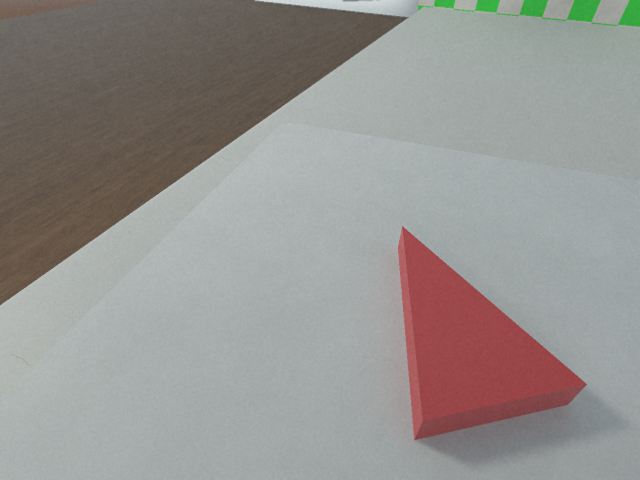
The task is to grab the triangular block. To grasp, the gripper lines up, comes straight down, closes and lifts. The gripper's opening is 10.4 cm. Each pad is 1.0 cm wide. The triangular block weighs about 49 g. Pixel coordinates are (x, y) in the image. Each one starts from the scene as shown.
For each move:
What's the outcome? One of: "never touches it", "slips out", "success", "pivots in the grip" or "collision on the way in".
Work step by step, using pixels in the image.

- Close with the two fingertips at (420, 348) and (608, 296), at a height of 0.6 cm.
Way in: a finger hits the triangular block at (425, 345).
Answer: collision on the way in

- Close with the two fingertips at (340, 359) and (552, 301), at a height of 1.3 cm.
Way in: clear.
The fingers overlap it by 0.4 cm from their tips.
Width at the pads: 4.5 cm
Once gripped, the pads press on it about 20° from head-on.
Weight: about 49 g
Center of mass: (457, 336), 0.1 cm horizontally from the middle of where it's gripped
The pads can hold that.
Answer: success

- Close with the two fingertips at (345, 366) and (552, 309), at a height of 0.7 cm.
Way in: clear.
The fingers overlap it by 0.9 cm from their tips.
Width at the pads: 4.5 cm
Once gripped, the pads press on it about 20° from head-on.
Weight: about 49 g
Center of mass: (457, 336), 0.1 cm horizontally from the middle of where it's gripped
The pads can hold that.
Answer: success

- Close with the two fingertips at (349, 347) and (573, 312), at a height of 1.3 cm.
Way in: clear.
The fingers overlap it by 0.4 cm from their tips.
Width at the pads: 4.6 cm
Once gripped, the pads press on it about 20° from head-on.
Weight: about 49 g
Center of mass: (457, 336), 0.0 cm horizontally from the middle of where it's gripped
The pads can hold that.
Answer: success

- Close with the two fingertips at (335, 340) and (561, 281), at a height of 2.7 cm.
Way in: clear.
Between the pads: nothing. They close 1.1 cm short of it.
Answer: never touches it
